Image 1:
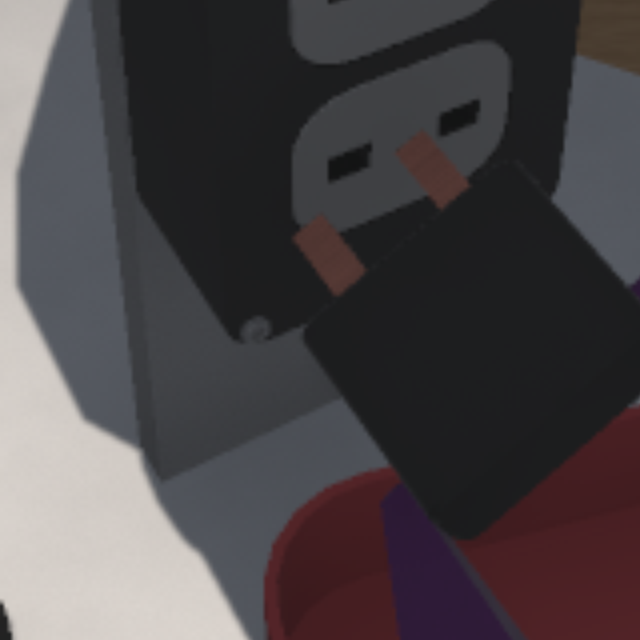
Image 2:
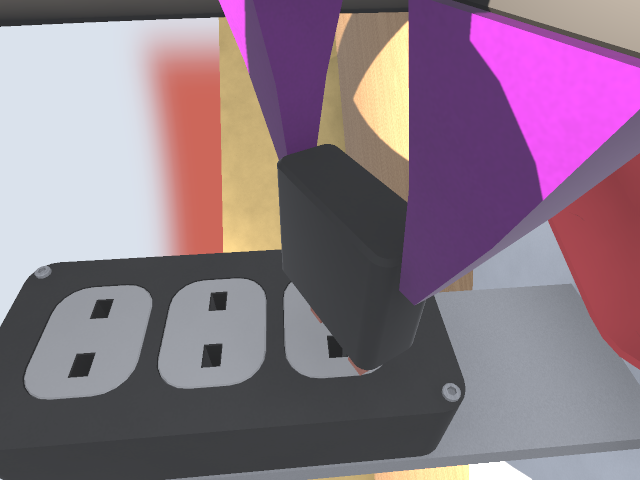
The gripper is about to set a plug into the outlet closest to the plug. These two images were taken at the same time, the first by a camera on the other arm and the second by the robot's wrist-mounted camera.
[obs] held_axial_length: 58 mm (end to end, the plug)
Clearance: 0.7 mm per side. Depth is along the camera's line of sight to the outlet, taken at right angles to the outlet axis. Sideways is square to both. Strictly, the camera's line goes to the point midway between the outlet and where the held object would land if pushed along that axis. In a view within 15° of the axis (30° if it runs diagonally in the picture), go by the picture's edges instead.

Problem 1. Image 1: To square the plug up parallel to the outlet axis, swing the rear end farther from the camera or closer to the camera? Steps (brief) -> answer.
Tip at (361, 186)
50 mm back along its center line: (529, 398)
If it were straight, that would be at (523, 397)
The difference has a component of 5.1 px farther from the camera
At about 3.07 px/mm, that's 5.1 / 3.07 = 1.7 mm
Its rear end leans asin(1.7 / 50) = 2° that way, so its tip points closer to the camera
Final answer: closer
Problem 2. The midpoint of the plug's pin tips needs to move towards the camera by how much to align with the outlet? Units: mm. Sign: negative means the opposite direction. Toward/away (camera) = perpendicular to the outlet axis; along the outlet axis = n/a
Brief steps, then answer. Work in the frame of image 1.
Image 1: tip at (361, 186), outlet at (404, 140)
Image 2: tip at (338, 339), outlet at (333, 318)
Let g be the gap along the axis, d the offset away from image 1's camera, and s the offset to the right in image 1
s ≈ -10.7 mm
In image 1 it looks 1.4 mm out along the axis: 0.81 g + 0.59 d + 0.01 s = 1.4
In image 2 it looks 2.0 mm across the axis (right is positive): 0.82 d - 0.57 s = 2.0
Solving: g = 5.5 mm, d = -5.0 mm
Final answer: -5.0
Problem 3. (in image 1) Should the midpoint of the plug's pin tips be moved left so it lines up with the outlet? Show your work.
Tip at (361, 186), outlet at (404, 140)
Gap along the axis ≈ 5.4 mm
Pushed straight in, it lands at (345, 165)
Its miss has a component of 62.6 px left
Scale that way ≈ 5.85 px/mm
Offset = 62.6 / 5.85 = 10.7 mm
Final answer: no
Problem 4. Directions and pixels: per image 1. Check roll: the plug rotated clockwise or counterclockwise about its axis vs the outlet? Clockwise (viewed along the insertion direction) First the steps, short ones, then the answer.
Across its tip, its midline runs from (295, 240) to (425, 132)
Matched to the outlet, that would run from (287, 219) to (431, 155)
So it's rolled about 27° counterclockwise
Final answer: counterclockwise
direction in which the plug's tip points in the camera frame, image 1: [-0.57, -0.59, 0.57]
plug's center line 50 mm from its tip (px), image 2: (350, 219)
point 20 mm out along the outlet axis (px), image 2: (335, 281)
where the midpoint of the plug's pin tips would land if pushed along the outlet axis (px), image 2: (338, 348)
